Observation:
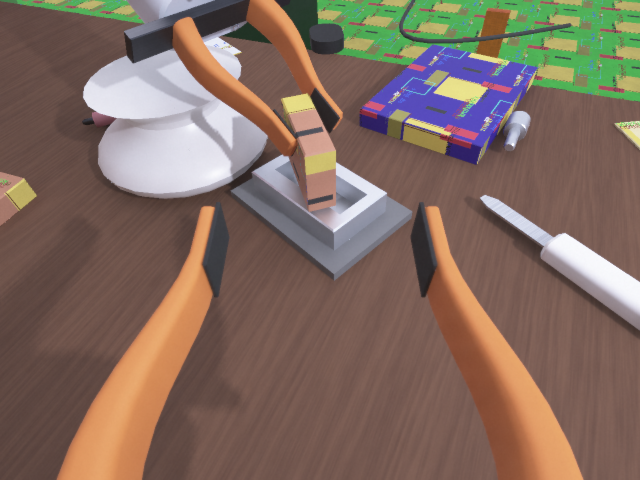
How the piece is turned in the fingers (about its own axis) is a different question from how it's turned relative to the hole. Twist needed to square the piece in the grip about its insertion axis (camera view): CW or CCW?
CCW
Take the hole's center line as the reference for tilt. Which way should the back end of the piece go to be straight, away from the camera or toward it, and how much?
Away from the camera, 4 degrees.
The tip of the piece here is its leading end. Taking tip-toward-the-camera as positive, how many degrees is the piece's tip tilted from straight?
-4 degrees
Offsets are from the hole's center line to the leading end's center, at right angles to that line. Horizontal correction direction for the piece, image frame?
right
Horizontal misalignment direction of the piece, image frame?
left
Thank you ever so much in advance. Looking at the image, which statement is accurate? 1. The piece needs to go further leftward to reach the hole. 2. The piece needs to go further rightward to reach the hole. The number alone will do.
2
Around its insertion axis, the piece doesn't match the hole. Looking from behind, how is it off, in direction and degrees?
Clockwise by 27°
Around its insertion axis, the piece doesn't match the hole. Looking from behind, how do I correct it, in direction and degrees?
Counter-clockwise by 27°
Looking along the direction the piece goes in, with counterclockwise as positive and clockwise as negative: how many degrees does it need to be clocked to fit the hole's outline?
27°
